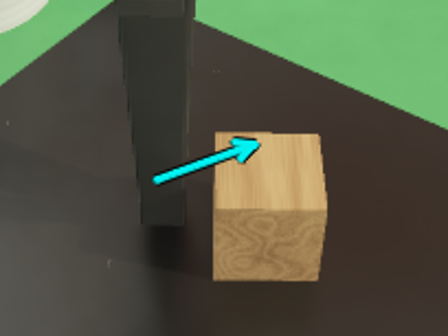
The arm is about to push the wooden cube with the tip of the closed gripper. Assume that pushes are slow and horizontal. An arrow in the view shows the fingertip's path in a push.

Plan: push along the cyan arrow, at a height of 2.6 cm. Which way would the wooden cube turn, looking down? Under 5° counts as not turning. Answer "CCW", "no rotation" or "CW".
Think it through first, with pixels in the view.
The push goes from (156, 179) to (254, 144).
In the view, it goes mostly right.
The center of mass is at (266, 206). Projected to the push's height, it's at (267, 187).
The push's line passes above the center of mass.
Pushing right, above the center of mass, turns it clockwise.
Answer: CW
